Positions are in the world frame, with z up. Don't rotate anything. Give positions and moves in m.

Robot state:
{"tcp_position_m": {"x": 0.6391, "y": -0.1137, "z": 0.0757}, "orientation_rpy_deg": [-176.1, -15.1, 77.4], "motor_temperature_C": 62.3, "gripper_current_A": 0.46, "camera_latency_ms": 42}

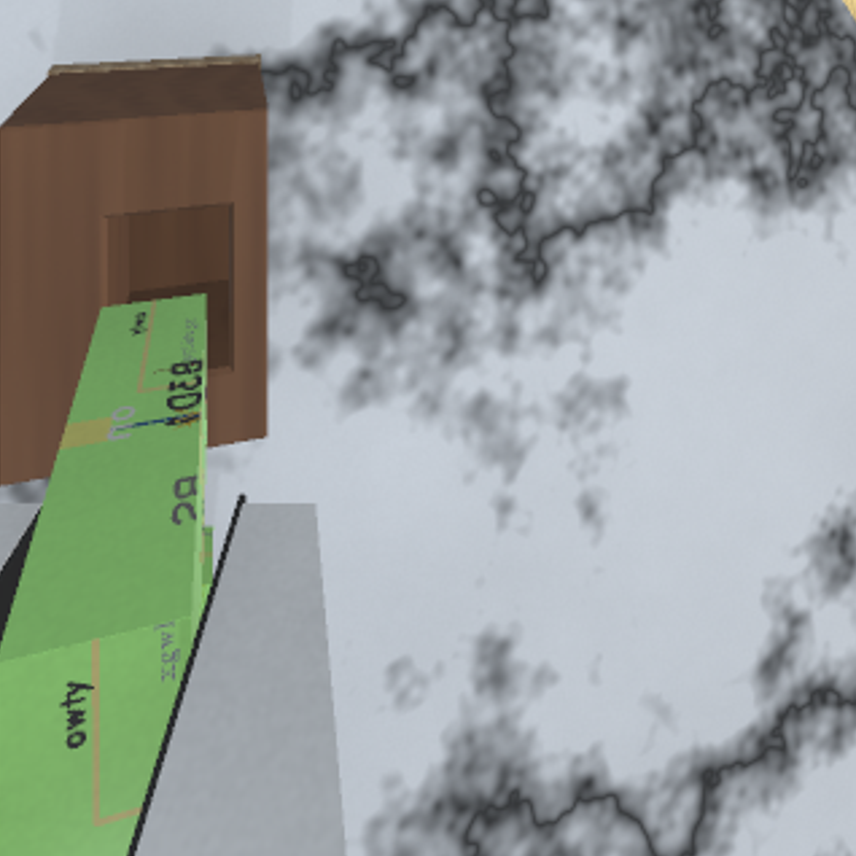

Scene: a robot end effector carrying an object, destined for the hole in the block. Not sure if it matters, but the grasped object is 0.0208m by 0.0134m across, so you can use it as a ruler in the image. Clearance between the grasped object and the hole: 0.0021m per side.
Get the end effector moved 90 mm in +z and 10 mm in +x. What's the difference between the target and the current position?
{"x": 0.0100, "y": 0.0000, "z": 0.0900}
